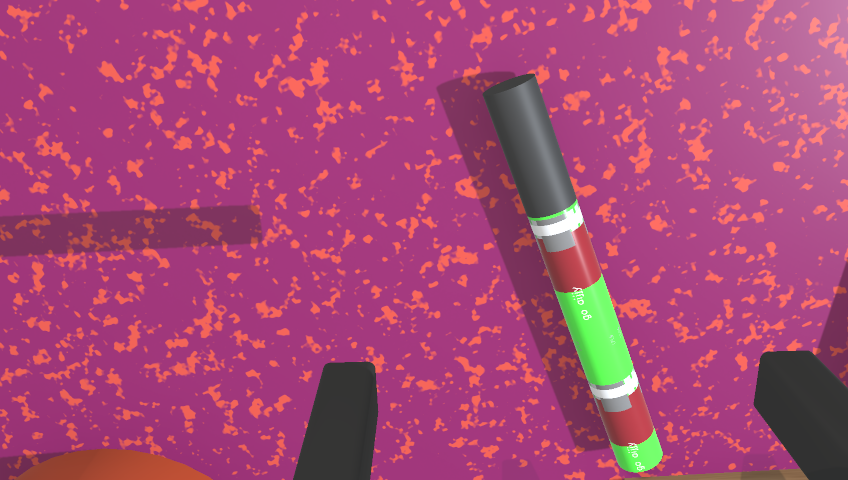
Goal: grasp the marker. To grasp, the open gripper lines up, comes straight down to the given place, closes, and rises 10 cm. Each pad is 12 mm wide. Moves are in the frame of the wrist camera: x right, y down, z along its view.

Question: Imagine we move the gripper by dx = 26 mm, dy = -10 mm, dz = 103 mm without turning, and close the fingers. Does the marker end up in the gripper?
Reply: Yes
